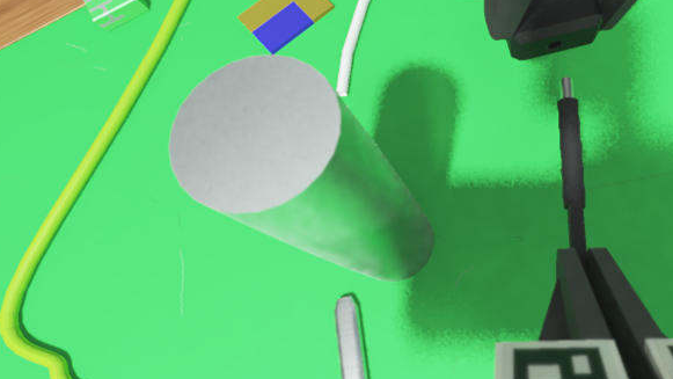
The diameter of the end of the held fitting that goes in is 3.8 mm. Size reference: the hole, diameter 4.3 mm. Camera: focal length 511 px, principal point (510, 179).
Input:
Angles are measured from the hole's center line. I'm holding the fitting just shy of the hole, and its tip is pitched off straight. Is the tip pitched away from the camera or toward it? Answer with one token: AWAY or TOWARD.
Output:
AWAY

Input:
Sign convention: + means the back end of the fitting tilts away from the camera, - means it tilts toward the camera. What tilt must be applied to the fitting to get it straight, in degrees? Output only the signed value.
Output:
+11.7
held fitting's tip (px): (566, 80)
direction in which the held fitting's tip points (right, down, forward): [-0.02, -0.93, 0.37]
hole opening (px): (554, 45)

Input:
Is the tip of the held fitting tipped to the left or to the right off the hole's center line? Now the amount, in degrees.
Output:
right, 11.8°

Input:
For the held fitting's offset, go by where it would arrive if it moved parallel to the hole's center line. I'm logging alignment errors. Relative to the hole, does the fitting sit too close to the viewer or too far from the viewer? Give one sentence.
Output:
It sits too close to the viewer.
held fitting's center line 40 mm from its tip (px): (575, 210)
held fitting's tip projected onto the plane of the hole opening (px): (553, 41)
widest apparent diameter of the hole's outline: 14 px
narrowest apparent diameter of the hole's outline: 6 px
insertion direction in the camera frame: [-0.26, -0.94, 0.22]
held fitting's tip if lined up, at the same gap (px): (566, 83)
